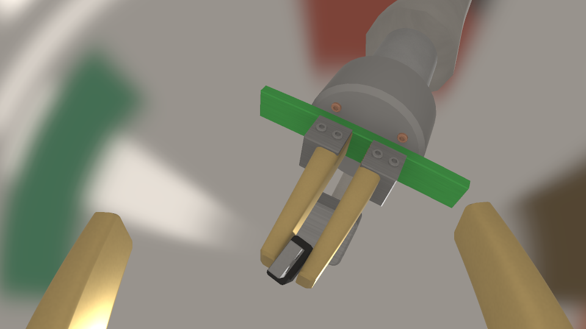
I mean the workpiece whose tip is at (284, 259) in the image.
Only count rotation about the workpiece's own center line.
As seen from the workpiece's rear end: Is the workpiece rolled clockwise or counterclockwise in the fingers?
Counterclockwise
